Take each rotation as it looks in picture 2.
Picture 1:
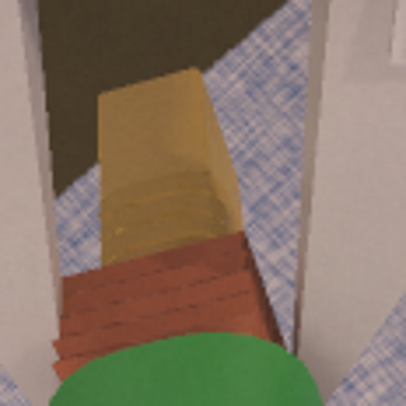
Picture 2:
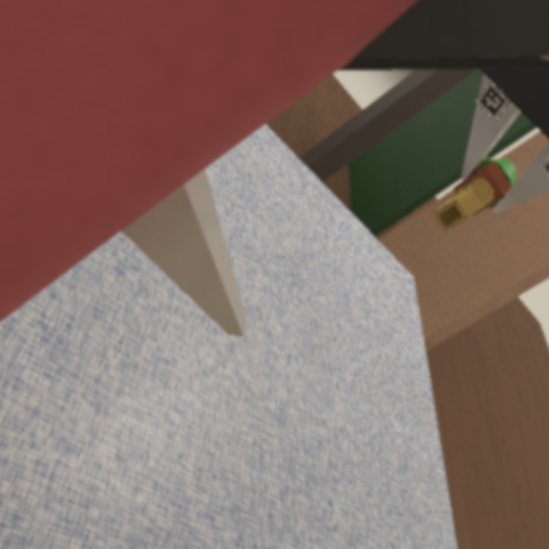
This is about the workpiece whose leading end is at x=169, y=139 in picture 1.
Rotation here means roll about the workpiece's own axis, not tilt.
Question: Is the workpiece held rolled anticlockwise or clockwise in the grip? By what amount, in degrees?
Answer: Clockwise, 16°
